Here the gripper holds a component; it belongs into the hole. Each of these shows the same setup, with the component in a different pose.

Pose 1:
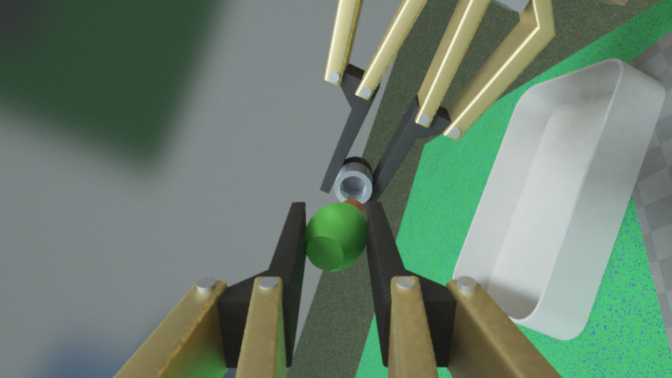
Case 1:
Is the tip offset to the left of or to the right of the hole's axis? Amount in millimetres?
1.7 mm right
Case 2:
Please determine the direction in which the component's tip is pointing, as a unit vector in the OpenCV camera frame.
[0.30, -0.34, 0.89]

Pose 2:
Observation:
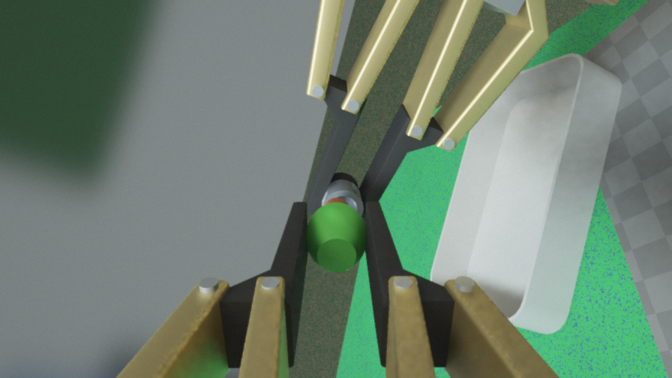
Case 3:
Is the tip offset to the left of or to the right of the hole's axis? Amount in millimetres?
2.6 mm left
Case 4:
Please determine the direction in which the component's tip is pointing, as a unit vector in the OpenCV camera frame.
[0.00, -0.38, 0.93]

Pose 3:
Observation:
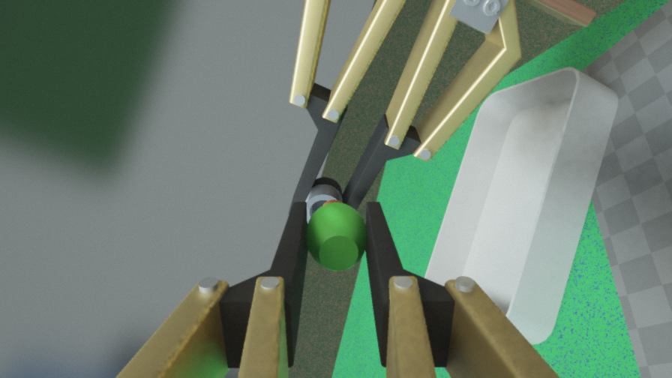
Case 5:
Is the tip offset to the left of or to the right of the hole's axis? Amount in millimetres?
4.5 mm right
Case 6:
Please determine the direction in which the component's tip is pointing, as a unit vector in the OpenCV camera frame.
[-0.05, -0.33, 0.94]

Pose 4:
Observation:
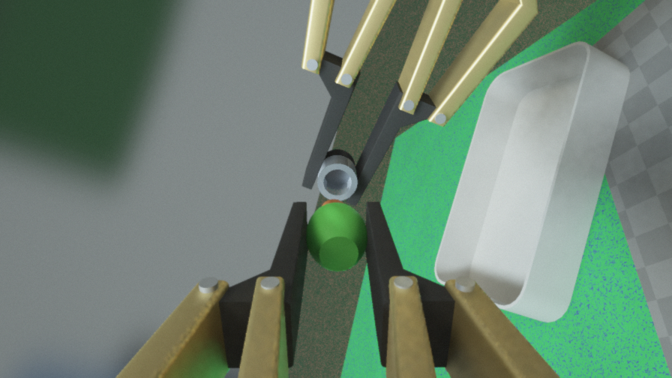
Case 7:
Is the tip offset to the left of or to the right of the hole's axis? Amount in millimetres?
1.8 mm left
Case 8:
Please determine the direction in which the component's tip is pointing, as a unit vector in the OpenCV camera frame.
[-0.05, -0.34, 0.94]

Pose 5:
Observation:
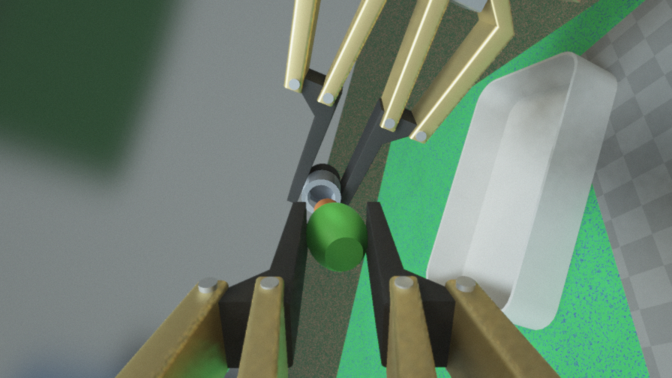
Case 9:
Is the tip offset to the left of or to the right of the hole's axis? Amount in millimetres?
2.3 mm right
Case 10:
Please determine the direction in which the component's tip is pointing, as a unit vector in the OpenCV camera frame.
[-0.18, -0.36, 0.92]

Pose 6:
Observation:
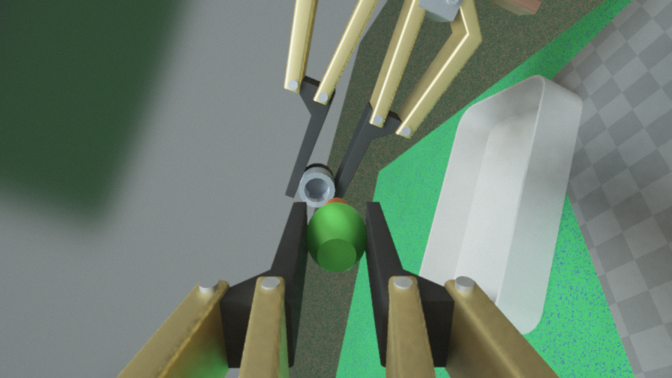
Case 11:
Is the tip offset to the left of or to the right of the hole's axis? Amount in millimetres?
9.0 mm right
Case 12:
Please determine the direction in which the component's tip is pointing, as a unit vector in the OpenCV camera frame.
[0.00, -0.38, 0.93]

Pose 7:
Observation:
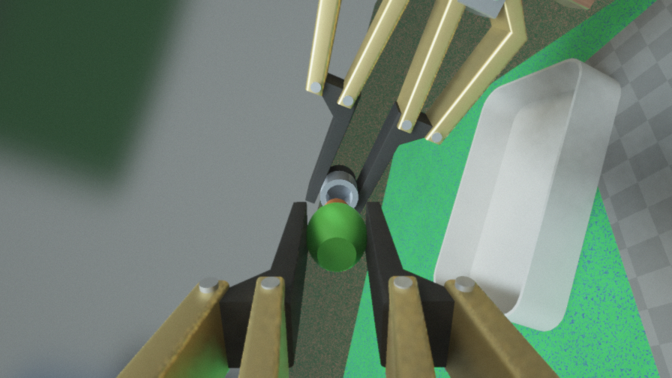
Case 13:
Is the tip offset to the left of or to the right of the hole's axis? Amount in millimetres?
1.3 mm left
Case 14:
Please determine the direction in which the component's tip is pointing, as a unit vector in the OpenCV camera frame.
[0.00, -0.36, 0.93]
